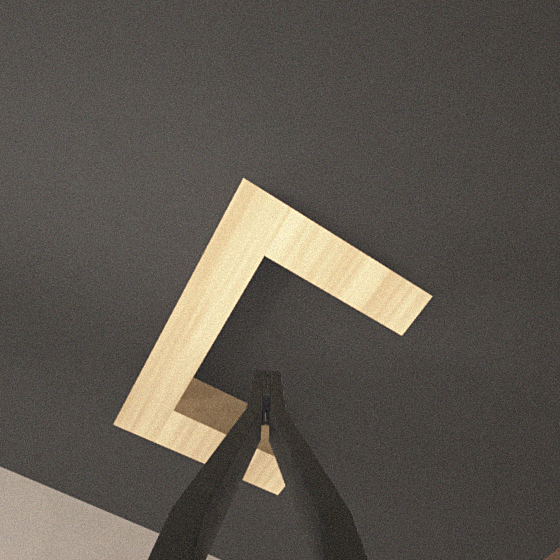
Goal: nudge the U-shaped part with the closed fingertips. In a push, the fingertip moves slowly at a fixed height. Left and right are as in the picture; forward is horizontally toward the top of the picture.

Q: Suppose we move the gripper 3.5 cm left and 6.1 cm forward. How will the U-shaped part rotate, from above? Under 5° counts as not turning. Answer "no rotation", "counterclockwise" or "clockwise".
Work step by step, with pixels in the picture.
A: The push goes from (267, 385) to (197, 283).
In the picture, it goes mostly up.
The center of mass is at (245, 338). Projected to the push's height, it's at (243, 347).
The push's line passes through the center of mass.
Pushing up, through the center of mass, slides it with almost no turn.
Answer: no rotation
